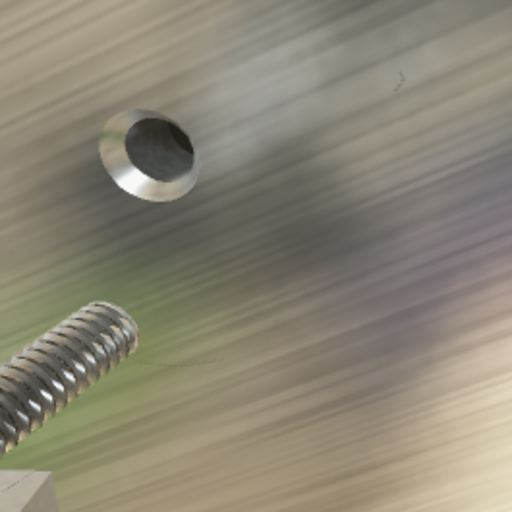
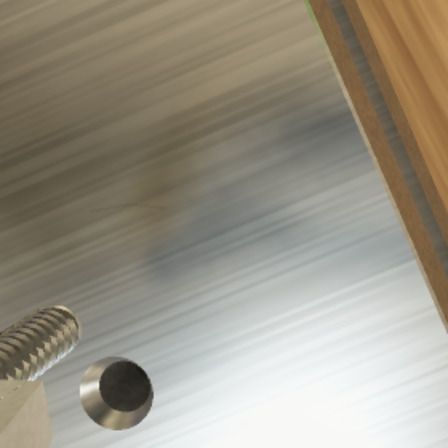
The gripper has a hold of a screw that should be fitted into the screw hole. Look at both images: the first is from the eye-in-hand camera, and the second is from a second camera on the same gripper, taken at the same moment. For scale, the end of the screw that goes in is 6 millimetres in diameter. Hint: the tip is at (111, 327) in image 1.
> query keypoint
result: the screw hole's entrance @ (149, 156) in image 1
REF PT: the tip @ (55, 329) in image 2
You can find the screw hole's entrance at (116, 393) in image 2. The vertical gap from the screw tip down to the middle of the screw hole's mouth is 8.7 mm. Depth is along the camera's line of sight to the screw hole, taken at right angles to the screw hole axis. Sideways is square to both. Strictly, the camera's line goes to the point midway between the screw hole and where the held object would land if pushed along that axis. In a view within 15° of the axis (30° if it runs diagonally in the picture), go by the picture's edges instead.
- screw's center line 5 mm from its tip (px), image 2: (19, 354)

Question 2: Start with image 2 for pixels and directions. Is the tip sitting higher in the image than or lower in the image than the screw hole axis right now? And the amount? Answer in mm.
higher, 10.4 mm
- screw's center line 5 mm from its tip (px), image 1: (58, 366)

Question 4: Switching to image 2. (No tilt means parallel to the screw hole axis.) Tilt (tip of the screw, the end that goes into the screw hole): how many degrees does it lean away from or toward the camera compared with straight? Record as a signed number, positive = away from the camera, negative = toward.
6°

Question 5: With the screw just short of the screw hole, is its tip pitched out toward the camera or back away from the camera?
Back away from the camera
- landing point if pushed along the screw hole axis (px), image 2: (114, 294)
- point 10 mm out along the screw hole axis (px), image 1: (63, 204)
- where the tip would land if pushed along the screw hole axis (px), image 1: (176, 272)

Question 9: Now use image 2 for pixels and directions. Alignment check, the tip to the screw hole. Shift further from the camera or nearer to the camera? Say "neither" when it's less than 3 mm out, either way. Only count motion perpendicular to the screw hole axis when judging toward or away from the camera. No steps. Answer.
further

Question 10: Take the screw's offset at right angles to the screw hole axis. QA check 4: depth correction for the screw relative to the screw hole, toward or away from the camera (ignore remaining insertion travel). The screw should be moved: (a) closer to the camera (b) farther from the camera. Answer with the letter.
b

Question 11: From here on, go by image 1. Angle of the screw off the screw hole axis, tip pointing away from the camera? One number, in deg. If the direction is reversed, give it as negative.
-6

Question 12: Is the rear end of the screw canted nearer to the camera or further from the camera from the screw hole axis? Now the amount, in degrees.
further, 6°
